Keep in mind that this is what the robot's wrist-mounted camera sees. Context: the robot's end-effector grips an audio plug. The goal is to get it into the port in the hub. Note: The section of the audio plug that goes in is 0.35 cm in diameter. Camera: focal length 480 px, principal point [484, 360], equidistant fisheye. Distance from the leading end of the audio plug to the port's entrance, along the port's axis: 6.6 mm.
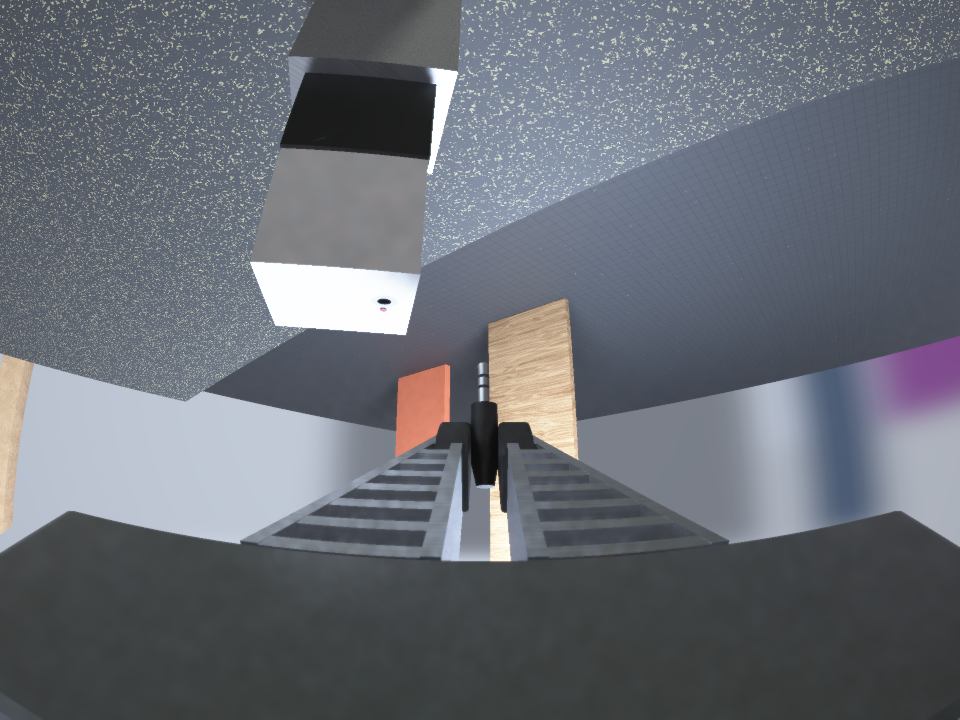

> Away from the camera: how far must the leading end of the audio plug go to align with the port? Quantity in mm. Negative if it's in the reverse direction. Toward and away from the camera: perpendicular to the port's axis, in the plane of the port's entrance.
-29.1
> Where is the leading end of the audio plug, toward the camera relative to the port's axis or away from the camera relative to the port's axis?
away
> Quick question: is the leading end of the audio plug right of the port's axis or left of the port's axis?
right
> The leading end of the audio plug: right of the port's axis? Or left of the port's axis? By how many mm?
right, 28.5 mm
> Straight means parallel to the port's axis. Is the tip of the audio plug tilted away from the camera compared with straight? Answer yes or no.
yes
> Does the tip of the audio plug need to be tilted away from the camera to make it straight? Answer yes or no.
no
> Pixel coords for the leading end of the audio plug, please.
[483, 363]
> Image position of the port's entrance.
[384, 301]
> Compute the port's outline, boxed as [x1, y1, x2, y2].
[377, 298, 391, 304]
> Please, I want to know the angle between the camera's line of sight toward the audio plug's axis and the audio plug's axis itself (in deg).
65°
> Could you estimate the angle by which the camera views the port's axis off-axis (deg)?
65°
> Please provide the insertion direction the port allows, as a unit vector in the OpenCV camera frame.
[-0.01, -0.95, 0.32]
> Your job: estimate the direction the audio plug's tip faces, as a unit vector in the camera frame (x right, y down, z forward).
[-0.02, -0.90, 0.43]
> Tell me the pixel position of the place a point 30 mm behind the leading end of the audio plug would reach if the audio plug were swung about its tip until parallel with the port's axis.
[483, 459]
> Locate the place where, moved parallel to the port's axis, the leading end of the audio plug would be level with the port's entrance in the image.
[483, 343]
